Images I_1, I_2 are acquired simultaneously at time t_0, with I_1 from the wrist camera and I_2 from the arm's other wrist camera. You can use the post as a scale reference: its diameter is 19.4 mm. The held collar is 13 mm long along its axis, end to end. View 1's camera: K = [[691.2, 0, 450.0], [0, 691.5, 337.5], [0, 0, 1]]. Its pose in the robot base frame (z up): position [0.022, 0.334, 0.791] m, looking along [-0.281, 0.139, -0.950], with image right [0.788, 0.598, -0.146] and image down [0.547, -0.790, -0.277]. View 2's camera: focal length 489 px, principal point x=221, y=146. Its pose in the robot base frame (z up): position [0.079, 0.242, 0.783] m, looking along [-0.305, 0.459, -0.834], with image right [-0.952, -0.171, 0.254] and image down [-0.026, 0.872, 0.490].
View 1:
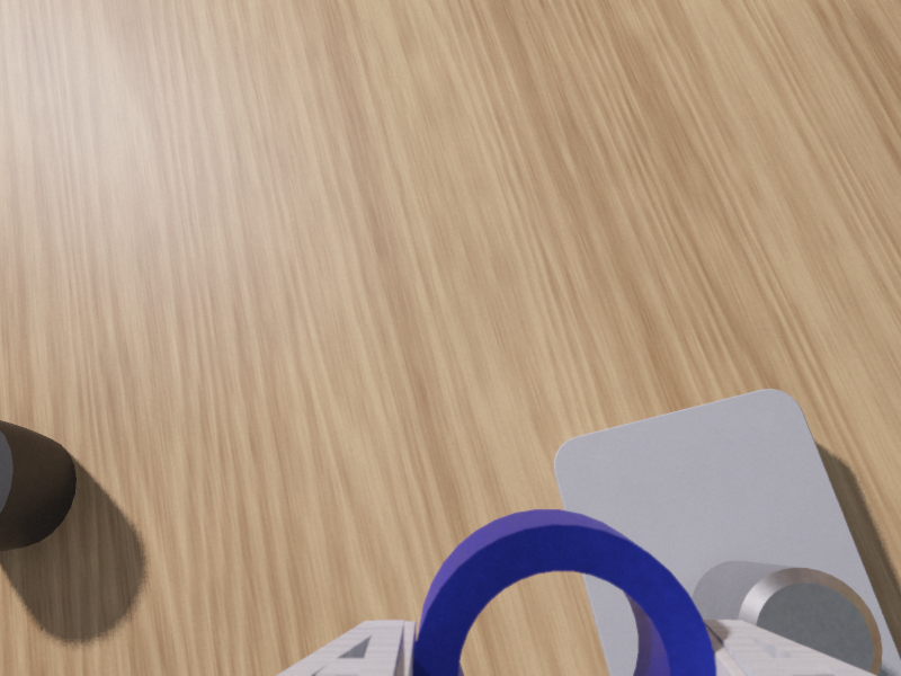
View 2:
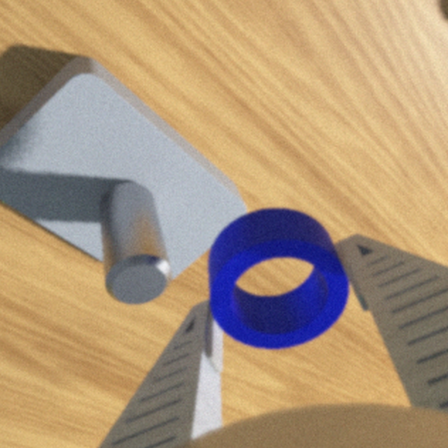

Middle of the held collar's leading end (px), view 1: x=548, y=641
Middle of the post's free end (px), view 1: x=813, y=640
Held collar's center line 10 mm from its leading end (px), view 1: x=559, y=669
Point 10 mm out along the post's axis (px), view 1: x=841, y=651
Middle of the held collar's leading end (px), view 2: x=271, y=261
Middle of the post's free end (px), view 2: x=139, y=285
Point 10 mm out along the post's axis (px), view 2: x=144, y=312
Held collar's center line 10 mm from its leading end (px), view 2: x=277, y=287
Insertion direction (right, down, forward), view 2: [-0.25, -0.49, 0.83]
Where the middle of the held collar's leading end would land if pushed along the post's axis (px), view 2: x=252, y=223
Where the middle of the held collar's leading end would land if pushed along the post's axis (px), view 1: x=549, y=626
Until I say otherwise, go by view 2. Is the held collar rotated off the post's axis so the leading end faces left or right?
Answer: Right
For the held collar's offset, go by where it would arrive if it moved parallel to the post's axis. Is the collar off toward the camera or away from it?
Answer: toward
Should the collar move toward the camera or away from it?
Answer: away
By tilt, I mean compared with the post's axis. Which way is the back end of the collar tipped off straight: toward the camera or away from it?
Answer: The back end is tipped toward the camera.
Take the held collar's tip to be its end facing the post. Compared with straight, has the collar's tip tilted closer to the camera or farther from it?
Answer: Farther from the camera.
